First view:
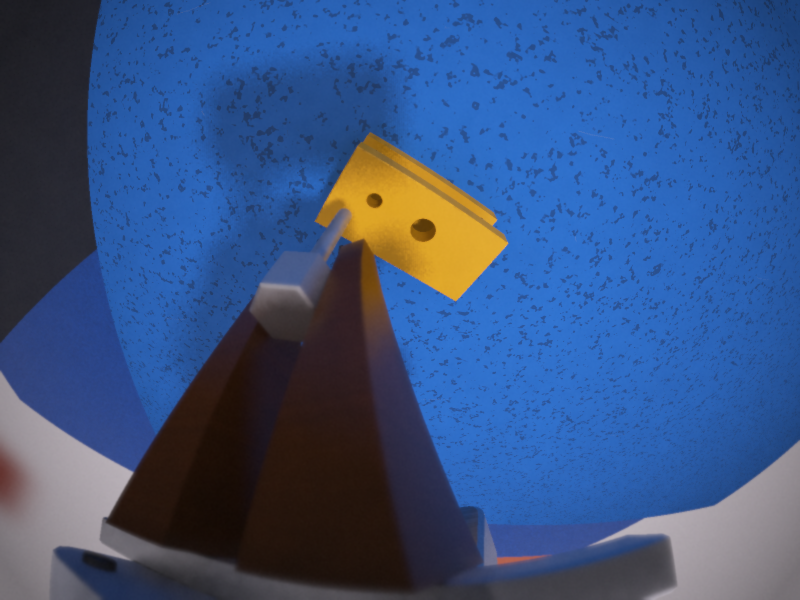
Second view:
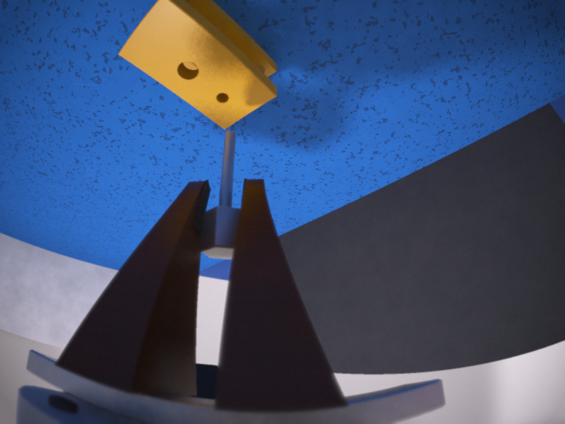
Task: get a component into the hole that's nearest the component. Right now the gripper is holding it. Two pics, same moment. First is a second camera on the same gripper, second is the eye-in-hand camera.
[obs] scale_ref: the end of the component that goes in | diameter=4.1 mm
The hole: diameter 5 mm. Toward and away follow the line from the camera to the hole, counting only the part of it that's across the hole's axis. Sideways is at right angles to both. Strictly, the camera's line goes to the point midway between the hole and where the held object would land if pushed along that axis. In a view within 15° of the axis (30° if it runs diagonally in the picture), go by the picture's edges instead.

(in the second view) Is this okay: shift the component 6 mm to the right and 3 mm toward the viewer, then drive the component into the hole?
Not yet. That move goes the wrong way. Tilt the component's rear end 2.2° to the left, pivoting on its tip. Shift the component 6 mm to the left and 3 mm toward the viewer. Then slide it straight in.
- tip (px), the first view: [344, 215]
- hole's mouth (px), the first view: [374, 201]
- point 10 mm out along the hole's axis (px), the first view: [369, 212]
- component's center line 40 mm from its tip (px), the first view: [293, 299]
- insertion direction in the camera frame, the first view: [0.05, -0.60, 0.80]
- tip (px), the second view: [230, 134]
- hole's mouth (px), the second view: [222, 98]
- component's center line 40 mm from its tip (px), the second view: [224, 238]
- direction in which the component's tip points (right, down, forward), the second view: [-0.06, -0.91, 0.42]
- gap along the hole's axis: 18 mm
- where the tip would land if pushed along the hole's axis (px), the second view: [235, 105]
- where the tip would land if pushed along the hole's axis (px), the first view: [355, 194]
